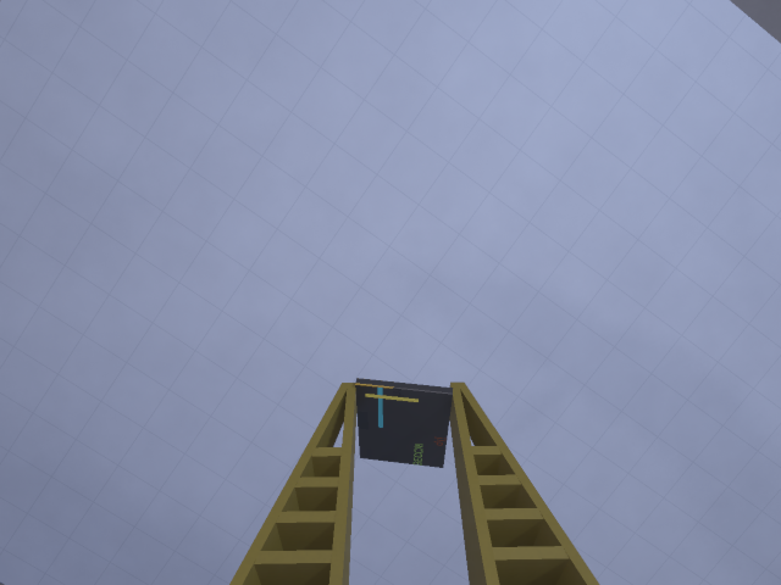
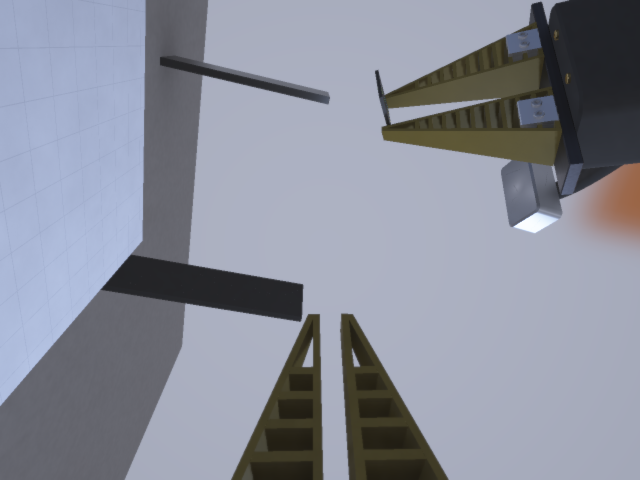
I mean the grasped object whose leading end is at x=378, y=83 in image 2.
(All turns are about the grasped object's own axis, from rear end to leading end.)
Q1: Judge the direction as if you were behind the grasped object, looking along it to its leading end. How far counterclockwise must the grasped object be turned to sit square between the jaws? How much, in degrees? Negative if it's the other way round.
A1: 9
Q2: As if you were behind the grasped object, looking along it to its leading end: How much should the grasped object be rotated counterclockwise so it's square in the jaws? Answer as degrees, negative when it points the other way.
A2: 9
